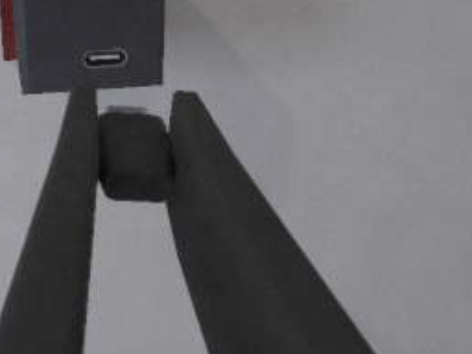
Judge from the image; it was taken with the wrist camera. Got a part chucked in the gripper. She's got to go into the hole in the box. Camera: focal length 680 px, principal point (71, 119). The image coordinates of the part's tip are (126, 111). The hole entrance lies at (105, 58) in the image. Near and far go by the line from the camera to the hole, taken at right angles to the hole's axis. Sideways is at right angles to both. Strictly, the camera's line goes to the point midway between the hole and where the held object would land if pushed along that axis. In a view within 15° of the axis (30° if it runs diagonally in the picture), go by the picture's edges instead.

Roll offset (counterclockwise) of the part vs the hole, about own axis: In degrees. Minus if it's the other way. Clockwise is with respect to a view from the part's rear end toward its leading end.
-4

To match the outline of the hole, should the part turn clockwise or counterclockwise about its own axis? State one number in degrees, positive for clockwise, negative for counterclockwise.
-4

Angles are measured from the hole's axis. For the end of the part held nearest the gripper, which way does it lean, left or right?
left

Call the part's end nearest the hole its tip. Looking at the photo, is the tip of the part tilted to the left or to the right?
To the right.

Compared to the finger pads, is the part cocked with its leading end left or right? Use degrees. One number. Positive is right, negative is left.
0

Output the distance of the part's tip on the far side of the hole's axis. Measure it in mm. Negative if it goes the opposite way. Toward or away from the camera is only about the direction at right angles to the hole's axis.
2

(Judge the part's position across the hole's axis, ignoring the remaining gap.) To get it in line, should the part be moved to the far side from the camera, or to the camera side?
To the camera side, 2 mm.

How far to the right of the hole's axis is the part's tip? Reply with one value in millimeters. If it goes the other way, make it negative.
-1
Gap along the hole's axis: 26 mm
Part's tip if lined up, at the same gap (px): (128, 102)
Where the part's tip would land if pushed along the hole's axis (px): (103, 66)
